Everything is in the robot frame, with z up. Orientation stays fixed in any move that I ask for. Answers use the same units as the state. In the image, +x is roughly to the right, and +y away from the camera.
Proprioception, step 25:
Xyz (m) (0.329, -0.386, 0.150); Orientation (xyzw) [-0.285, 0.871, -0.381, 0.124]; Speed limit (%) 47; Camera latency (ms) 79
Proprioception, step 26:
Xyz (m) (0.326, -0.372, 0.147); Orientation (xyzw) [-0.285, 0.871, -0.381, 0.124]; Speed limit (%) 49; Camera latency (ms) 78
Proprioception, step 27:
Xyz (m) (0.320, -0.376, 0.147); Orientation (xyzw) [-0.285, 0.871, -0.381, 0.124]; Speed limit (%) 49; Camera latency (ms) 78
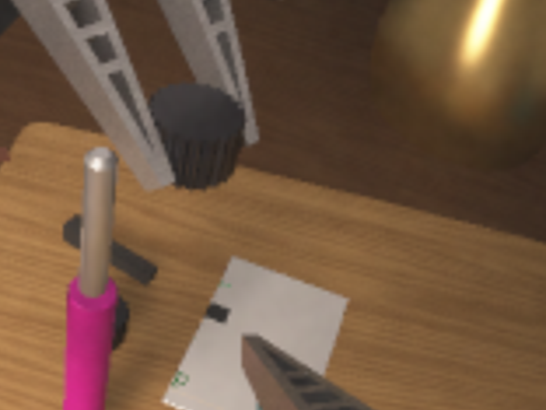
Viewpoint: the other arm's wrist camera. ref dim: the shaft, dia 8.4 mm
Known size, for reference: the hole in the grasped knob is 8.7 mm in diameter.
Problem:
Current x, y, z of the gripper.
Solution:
(0.320, -0.376, 0.147)

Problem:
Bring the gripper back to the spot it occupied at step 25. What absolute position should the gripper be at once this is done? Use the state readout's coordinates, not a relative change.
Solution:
(0.329, -0.386, 0.150)

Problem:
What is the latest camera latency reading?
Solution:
78 ms

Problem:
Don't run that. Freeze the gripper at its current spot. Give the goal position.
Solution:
(0.320, -0.376, 0.147)
